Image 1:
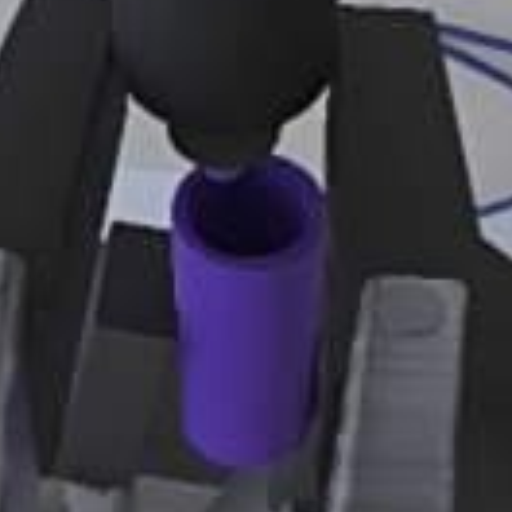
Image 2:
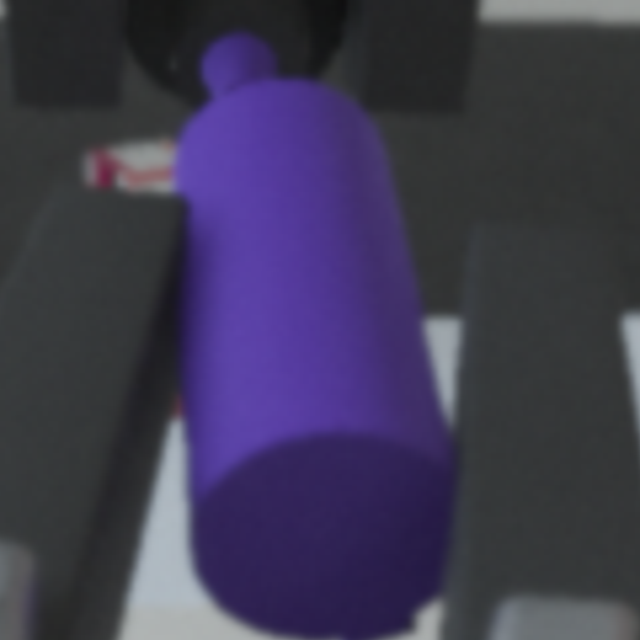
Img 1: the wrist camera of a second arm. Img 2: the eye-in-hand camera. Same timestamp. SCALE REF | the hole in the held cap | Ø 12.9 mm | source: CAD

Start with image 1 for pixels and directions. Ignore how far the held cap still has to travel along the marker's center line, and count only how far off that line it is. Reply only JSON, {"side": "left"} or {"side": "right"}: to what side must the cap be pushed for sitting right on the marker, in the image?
{"side": "left"}
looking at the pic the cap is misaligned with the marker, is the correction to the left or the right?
to the left
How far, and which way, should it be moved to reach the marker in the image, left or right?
2.6 mm left
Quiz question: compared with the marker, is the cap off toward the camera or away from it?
Away from it
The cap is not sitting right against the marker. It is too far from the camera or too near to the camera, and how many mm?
Too far from the camera, by 1.3 mm.
